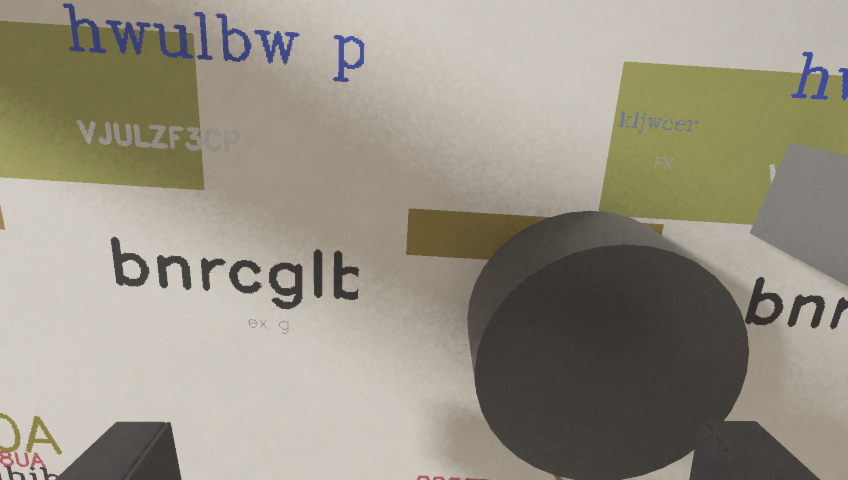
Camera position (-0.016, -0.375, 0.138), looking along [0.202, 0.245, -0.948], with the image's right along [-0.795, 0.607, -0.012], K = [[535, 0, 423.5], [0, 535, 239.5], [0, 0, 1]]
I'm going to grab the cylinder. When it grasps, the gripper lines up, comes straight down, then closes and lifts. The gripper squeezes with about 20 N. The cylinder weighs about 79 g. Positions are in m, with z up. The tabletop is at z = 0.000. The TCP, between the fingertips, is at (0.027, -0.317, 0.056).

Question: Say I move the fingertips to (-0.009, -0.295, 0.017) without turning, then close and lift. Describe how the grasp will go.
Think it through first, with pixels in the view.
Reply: Open fingertips: (406, 345) and (788, 344)
Their height above the table: 0.017 m
Way in: clear.
The fingers overlap it by 0.010 m from their tips.
Width at the pads: 0.063 m
Once gripped, the pads press on it head-on.
Weight: about 79 g
Center of mass: (593, 343), 0.001 m horizontally from the middle of where it's gripped
The pads can hold that.
Answer: It's held firmly, and lifts cleanly.
